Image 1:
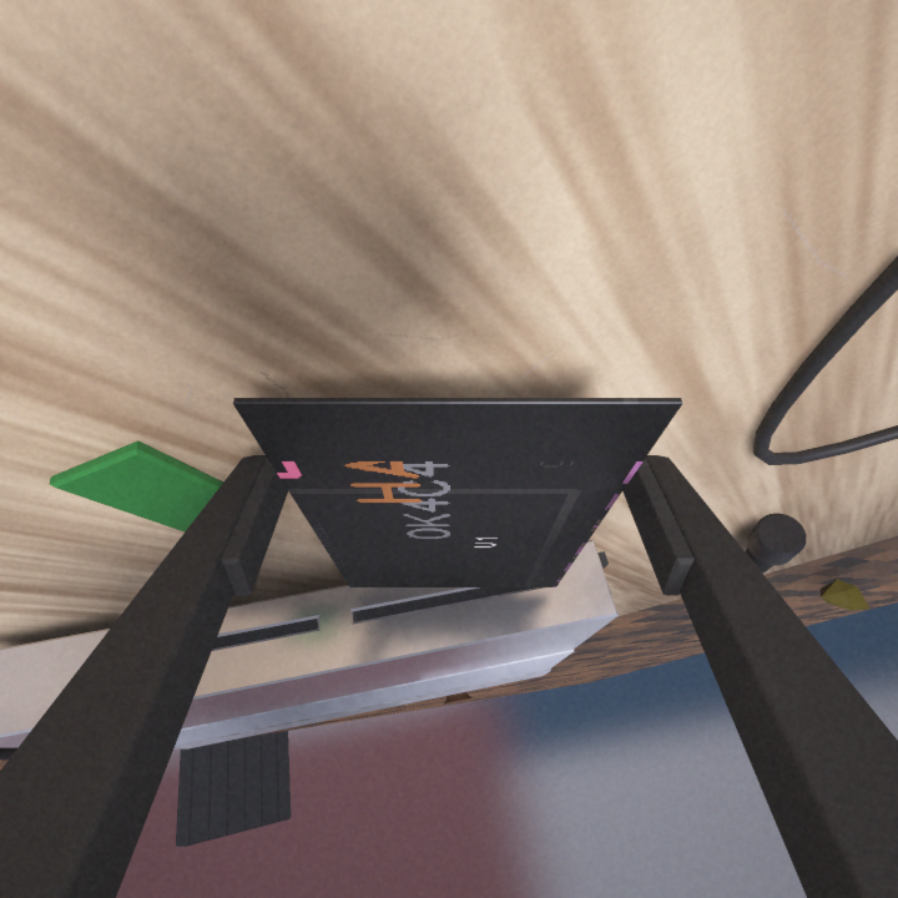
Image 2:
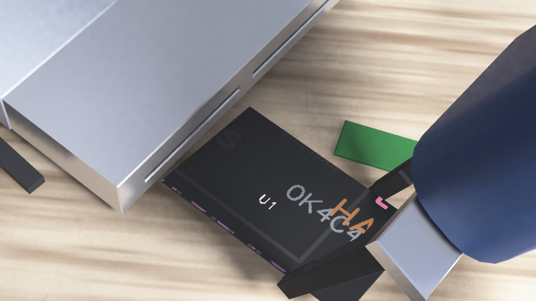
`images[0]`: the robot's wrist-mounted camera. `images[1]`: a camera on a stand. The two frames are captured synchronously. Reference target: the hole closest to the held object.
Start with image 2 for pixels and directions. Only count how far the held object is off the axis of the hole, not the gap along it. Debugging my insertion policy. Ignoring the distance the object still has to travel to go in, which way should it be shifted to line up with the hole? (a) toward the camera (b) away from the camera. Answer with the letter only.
a
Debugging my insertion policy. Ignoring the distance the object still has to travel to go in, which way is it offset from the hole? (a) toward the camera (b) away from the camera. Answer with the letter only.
b
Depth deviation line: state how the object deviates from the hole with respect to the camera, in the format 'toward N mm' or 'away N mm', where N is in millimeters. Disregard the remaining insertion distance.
away 1.6 mm
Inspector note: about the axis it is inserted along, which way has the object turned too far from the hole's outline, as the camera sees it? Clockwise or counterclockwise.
clockwise
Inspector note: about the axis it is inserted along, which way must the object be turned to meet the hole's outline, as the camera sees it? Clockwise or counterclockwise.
counterclockwise
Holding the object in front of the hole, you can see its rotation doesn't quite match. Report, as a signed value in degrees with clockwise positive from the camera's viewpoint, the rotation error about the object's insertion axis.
+10.6 degrees
